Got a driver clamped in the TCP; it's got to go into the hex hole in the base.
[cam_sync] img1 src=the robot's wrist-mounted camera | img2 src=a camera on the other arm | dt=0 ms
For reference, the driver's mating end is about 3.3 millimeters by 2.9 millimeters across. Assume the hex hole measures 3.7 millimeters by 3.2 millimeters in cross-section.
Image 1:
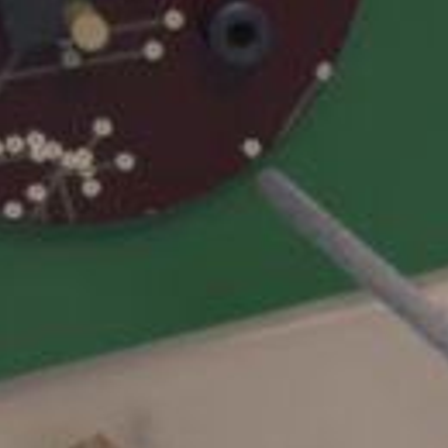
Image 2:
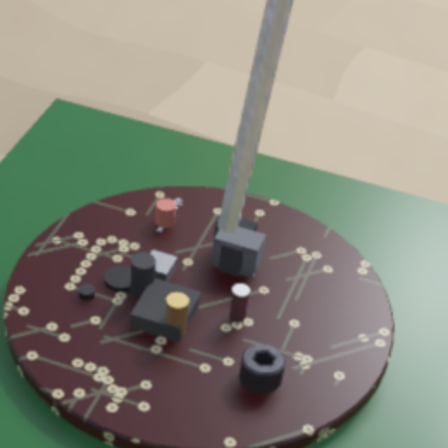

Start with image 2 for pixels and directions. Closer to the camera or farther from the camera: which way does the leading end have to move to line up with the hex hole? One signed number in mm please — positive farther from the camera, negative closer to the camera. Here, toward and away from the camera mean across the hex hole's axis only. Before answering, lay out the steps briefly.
Image 2: leading end at (227, 227), hex hole at (263, 358)
Image 1: leading end at (267, 182), hex hole at (242, 36)
Let g be the gap along the axis, d the offset away from image 2's camera, and s the offset to the right in image 2
s ≈ -8.7 mm
In image 2 it looks 18.3 mm out along the axis: 0.71 g + 0.7 d + 0.02 s = 18.3
In image 1 it looks 11.9 mm out along the axis: 0.43 g - 0.84 d + 0.33 s = 11.9
Solving: g = 28.8 mm, d = -2.8 mm
Answer: +2.8
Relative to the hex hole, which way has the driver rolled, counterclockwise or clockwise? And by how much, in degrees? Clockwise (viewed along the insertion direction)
Unclear from this view: somewhere between 21° clockwise and 9° counterclockwise. A closer look or another angle would help.
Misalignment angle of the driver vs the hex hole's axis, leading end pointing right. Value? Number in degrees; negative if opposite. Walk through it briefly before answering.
Leading end at (227, 227)
30 mm back along its center line: (270, 39)
If it were straight, that would be at (250, 36)
The difference has a component of 20.9 px right
At about 7.87 px/mm, that's 20.9 / 7.87 = 2.7 mm
Its tail end leans asin(2.7 / 30) = 5° that way, so its leading end points left
Answer: -5
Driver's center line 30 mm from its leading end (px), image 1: (393, 290)
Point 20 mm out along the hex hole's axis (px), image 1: (301, 98)
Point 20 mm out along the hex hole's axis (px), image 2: (279, 268)
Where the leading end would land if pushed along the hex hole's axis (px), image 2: (211, 362)
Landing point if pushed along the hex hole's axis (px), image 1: (186, 86)
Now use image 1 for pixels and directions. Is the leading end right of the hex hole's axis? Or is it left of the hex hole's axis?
Left
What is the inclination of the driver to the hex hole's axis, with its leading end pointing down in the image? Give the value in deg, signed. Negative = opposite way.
+1
